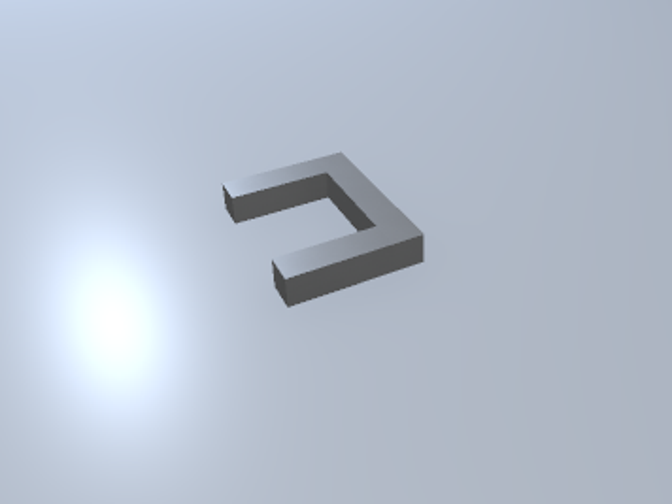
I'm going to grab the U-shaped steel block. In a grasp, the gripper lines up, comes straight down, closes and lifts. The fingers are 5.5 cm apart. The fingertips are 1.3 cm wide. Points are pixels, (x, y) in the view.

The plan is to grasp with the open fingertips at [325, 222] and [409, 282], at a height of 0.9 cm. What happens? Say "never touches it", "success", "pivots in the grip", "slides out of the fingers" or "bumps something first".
success
